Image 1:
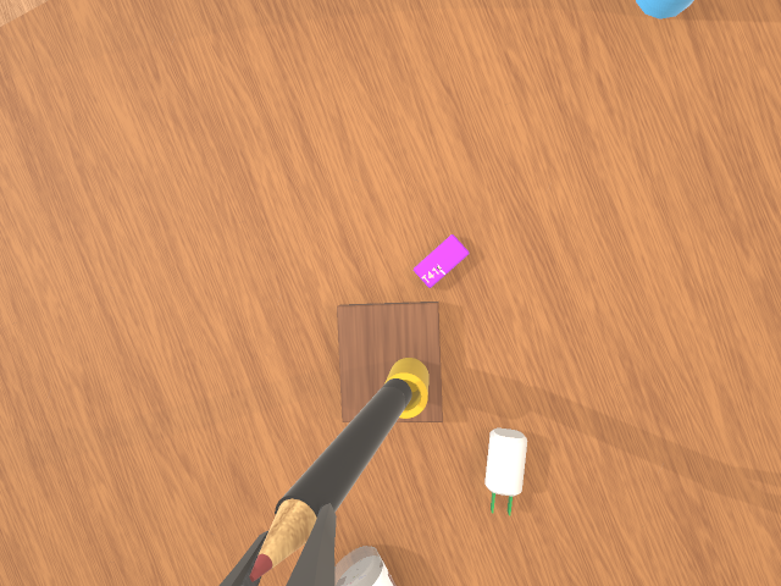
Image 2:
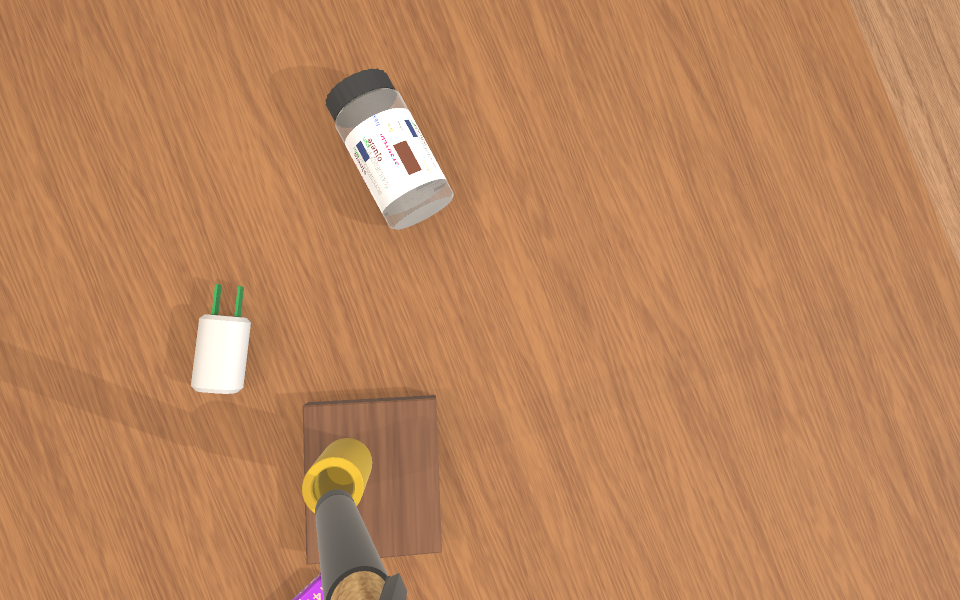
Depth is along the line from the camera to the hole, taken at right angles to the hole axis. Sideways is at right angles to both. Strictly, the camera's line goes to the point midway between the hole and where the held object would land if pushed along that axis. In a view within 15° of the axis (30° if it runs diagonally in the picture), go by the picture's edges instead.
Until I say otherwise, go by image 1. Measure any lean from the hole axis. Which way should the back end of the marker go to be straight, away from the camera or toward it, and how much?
Toward the camera, 9.1 degrees.
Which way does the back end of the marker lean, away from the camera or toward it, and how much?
Away from the camera, 9.1 degrees.
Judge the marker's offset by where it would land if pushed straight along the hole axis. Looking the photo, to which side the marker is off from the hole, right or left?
Left
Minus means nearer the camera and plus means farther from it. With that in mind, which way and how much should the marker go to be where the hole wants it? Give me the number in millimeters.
+5.1 mm
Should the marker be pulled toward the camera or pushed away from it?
pushed
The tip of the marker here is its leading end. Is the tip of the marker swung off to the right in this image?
Yes.
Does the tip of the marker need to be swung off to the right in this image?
No.
